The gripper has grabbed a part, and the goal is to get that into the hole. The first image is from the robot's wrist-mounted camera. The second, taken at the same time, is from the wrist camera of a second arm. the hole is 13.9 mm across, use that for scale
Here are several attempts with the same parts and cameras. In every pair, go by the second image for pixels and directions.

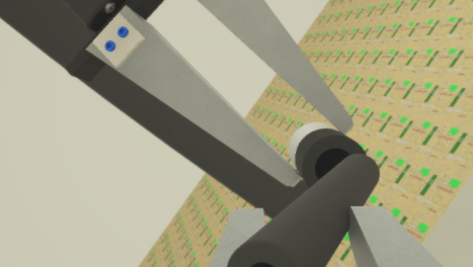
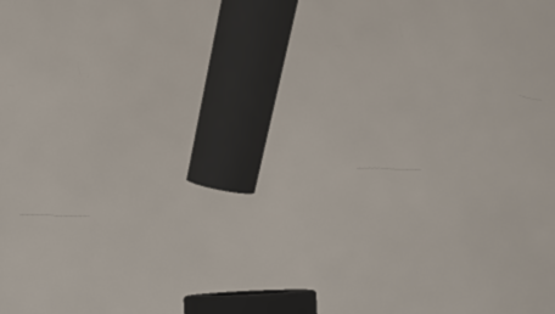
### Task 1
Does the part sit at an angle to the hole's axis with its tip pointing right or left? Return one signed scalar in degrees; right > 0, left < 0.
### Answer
-15
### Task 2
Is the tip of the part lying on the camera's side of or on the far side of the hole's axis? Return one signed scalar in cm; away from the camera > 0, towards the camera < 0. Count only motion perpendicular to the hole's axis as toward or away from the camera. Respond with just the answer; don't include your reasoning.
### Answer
0.09
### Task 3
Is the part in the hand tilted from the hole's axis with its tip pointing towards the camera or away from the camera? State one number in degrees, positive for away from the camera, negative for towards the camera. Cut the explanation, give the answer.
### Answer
14

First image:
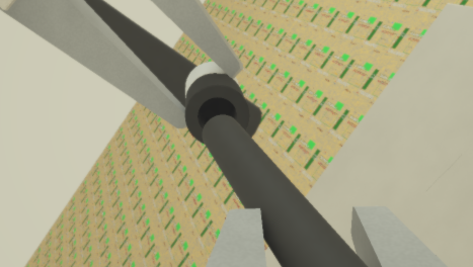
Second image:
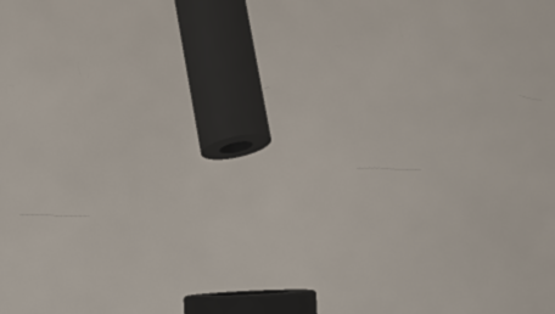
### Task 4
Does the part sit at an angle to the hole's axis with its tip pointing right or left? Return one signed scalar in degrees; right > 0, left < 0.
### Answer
7
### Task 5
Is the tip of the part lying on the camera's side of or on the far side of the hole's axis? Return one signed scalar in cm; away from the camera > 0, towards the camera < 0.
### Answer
-0.12
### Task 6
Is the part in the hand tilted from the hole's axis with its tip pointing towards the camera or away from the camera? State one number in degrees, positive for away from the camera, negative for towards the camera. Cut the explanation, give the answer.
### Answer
-7

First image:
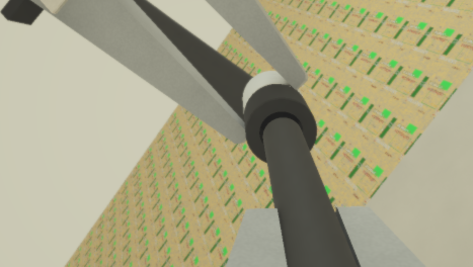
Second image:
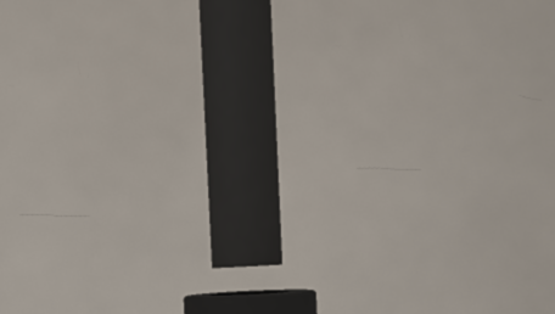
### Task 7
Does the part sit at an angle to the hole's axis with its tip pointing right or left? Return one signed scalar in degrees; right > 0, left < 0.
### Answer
0
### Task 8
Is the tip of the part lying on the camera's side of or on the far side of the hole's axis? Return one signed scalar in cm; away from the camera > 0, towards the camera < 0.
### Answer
-0.01
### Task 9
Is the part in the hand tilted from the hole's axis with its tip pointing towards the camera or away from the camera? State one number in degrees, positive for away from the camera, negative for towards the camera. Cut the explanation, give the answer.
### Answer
0

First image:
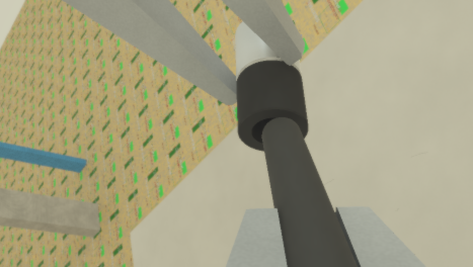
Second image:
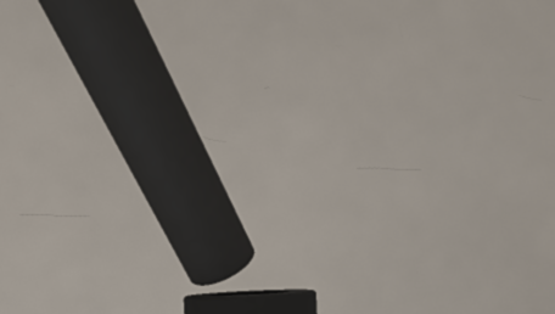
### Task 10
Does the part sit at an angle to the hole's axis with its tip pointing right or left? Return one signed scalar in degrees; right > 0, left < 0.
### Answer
21
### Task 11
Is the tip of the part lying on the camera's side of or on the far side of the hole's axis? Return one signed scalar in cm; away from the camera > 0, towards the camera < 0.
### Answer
-0.19
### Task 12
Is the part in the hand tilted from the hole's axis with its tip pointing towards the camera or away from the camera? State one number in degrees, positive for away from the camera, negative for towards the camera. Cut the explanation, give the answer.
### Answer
28

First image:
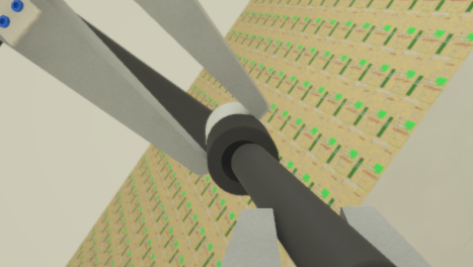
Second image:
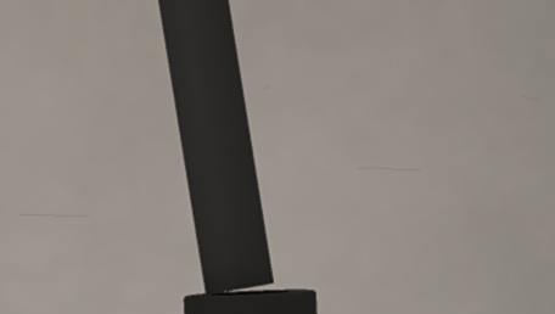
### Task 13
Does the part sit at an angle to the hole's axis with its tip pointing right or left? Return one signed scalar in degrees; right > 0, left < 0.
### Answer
6
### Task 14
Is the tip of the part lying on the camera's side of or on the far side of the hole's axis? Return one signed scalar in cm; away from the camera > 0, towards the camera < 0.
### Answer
0.15
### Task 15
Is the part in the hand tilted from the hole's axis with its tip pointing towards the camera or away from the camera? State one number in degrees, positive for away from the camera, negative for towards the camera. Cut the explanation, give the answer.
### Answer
0

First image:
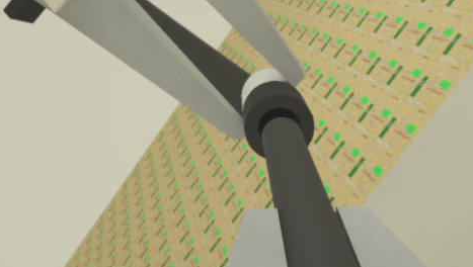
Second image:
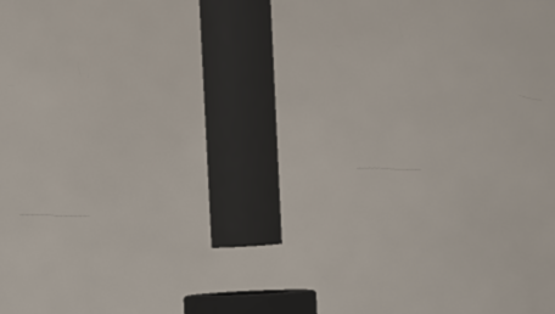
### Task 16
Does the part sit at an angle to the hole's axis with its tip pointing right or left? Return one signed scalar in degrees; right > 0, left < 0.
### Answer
0
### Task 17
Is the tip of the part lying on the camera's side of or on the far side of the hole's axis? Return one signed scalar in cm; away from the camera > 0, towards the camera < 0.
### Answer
0.00
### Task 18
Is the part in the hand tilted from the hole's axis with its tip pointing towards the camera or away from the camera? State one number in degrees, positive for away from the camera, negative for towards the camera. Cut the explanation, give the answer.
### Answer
0
